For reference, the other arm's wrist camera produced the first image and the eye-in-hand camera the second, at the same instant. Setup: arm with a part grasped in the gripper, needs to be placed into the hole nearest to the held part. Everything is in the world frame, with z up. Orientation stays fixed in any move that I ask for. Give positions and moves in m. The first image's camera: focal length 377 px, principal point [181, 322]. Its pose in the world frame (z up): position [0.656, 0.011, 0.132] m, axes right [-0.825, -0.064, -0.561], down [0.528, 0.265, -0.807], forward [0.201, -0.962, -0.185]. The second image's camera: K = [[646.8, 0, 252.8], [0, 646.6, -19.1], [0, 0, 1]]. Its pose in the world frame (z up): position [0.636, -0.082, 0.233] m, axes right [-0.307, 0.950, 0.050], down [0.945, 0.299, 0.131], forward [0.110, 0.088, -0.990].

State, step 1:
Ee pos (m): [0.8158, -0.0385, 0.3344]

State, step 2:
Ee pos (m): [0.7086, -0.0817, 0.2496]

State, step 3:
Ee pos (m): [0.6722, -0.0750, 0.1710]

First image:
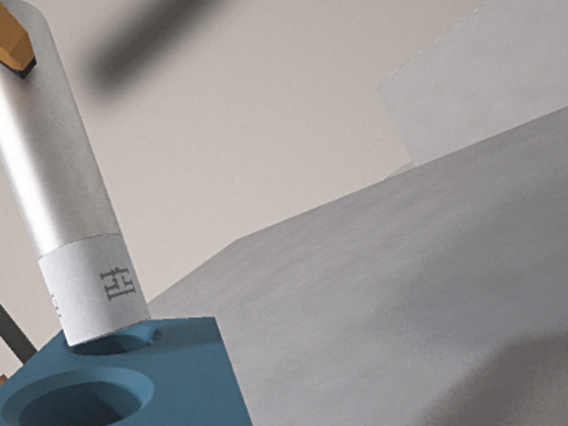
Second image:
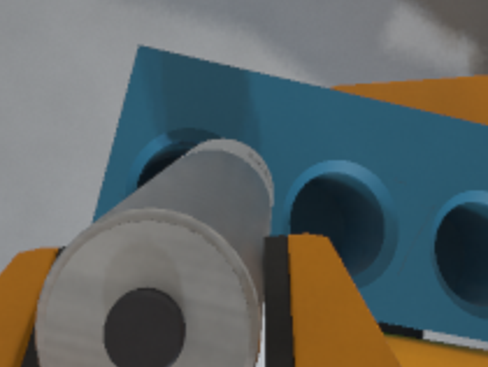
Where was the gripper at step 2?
[0.7086, -0.0817, 0.2496]
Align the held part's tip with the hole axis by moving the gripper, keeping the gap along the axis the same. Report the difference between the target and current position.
[0.0011, -0.0054, 0.0007]
